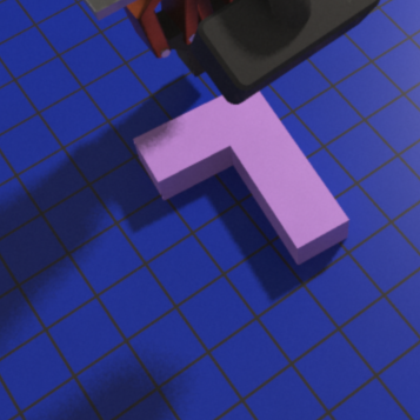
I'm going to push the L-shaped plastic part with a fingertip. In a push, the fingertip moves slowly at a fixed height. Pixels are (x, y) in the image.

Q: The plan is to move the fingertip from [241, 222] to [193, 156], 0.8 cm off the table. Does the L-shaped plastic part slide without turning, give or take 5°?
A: No
